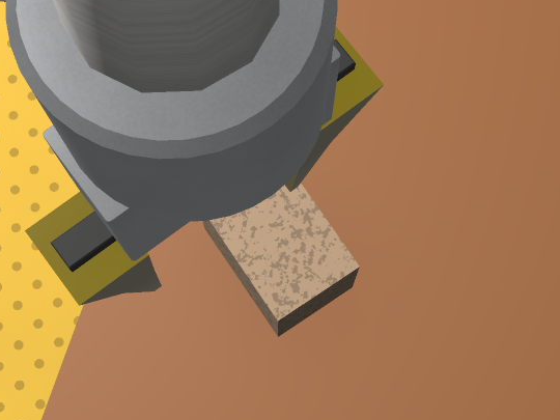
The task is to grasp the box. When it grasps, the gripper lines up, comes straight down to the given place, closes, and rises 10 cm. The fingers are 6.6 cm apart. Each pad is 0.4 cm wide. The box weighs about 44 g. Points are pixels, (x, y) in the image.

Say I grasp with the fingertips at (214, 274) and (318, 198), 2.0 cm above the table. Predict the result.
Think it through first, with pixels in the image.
Way in: clear.
The fingers overlap it by 3.4 cm from their tips.
Width at the pads: 4.6 cm
Once gripped, the pads press on it head-on.
Weight: about 44 g
Center of mass: (278, 246), 0.9 cm horizontally from the middle of where it's gripped
The pads can hold that.
Answer: It's held firmly, and lifts cleanly.
